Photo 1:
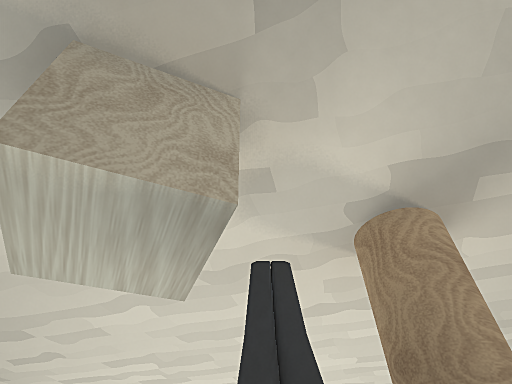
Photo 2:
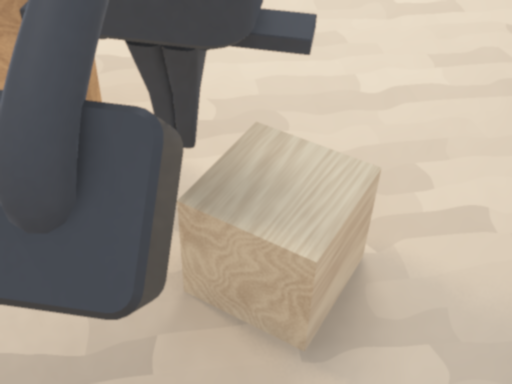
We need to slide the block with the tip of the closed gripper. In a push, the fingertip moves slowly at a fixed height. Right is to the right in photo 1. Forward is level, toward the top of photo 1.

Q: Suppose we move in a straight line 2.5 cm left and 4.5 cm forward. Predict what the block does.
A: It slides, and turns counterclockwise by about 35° (seen from above).

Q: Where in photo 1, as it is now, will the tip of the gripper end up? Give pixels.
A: (180, 170)

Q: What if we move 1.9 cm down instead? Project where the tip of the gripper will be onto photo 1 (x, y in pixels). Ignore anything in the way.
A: (267, 221)

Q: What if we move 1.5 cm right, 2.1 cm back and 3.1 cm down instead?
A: (298, 230)

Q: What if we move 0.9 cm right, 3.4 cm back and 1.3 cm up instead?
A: (291, 336)

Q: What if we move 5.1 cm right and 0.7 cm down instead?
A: (405, 244)
